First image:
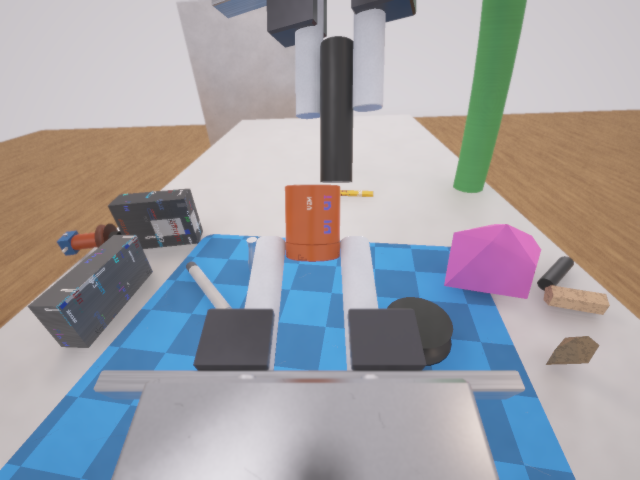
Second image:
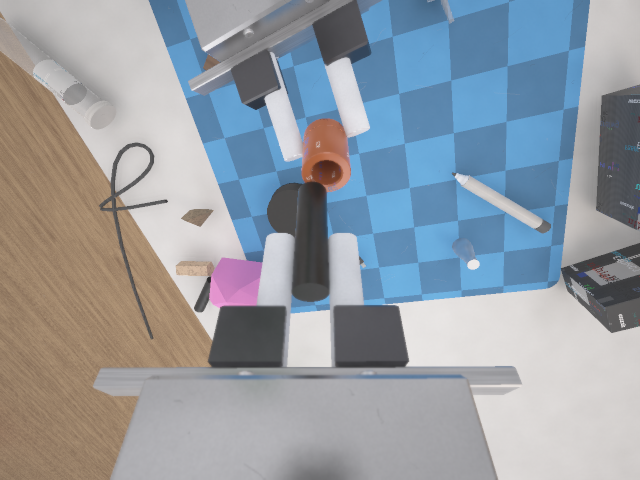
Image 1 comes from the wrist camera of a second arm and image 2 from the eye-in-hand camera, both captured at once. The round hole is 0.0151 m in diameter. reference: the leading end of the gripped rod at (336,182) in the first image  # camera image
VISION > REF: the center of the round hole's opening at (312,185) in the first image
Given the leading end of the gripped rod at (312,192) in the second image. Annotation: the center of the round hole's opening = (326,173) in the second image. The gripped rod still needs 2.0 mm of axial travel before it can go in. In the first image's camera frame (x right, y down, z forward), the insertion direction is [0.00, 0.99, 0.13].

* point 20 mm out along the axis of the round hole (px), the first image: (312,138)
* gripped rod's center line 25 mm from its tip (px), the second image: (311,229)
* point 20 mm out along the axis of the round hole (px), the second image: (327,201)
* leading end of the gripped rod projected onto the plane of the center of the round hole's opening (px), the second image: (312,190)
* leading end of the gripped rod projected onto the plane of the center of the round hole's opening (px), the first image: (336,186)
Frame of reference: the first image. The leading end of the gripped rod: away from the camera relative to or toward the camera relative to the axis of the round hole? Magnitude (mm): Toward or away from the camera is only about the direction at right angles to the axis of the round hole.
away, 6.8 mm
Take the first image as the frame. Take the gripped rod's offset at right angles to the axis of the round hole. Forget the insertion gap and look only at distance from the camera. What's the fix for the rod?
Move it toward the camera.
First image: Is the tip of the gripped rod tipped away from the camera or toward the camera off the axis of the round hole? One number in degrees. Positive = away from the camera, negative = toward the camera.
0
